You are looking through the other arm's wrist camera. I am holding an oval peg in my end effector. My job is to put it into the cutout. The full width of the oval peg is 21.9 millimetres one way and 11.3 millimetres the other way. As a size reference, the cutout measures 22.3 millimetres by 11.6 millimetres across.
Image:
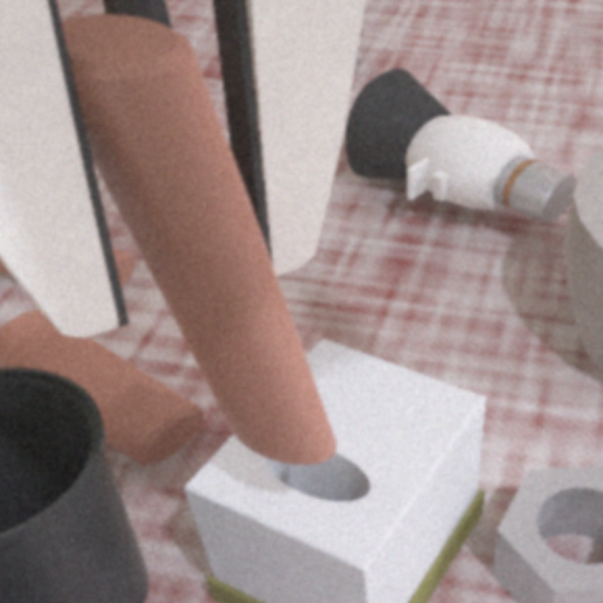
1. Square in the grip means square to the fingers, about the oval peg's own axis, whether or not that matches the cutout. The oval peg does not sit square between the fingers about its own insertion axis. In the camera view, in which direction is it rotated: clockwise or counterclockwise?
Counterclockwise

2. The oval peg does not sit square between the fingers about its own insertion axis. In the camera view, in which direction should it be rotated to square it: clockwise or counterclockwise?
Clockwise

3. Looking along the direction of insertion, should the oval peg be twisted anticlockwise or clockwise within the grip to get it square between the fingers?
clockwise

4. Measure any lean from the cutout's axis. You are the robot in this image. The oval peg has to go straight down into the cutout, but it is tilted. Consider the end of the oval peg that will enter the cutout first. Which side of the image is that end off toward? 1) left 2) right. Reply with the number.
2

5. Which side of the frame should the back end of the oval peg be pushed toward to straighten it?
Right

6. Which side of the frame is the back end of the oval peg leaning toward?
Left

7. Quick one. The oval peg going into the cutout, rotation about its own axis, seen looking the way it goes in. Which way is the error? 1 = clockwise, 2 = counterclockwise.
1

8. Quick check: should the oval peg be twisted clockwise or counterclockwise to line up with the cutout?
counterclockwise

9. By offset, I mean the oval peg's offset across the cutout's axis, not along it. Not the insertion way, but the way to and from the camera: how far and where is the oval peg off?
6 mm too close to the camera

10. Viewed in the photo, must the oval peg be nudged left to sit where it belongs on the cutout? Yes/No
No

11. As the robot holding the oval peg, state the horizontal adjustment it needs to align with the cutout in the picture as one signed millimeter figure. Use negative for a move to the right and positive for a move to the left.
-5 mm

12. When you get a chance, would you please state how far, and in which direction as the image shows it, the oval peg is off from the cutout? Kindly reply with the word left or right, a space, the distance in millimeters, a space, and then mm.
left 5 mm
